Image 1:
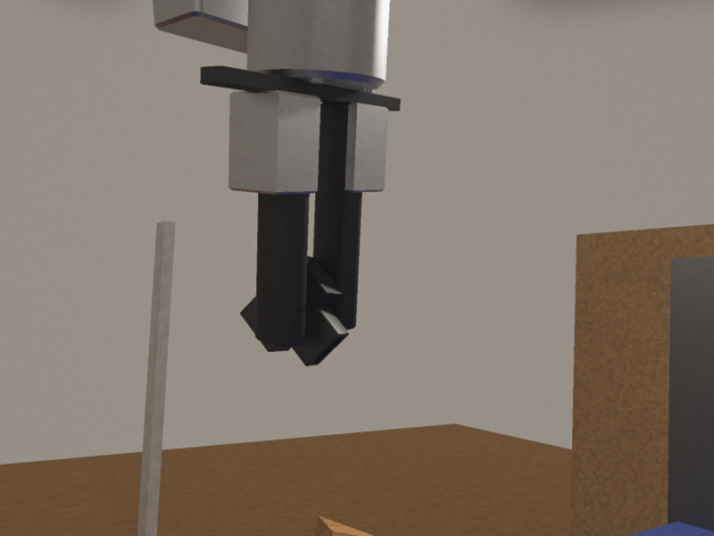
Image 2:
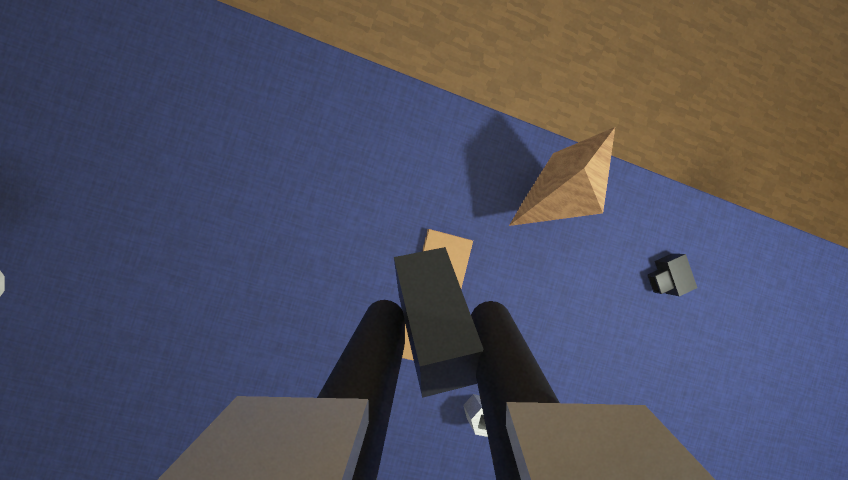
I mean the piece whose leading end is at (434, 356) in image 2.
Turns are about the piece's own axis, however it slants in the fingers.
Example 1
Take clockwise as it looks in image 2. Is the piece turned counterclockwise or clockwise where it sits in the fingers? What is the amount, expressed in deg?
Counterclockwise, 15°
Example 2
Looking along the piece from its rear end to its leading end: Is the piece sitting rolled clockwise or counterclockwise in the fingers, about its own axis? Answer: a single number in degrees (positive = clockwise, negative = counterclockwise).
-15
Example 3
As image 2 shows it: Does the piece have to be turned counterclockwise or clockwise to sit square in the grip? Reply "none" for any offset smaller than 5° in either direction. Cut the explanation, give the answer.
Clockwise
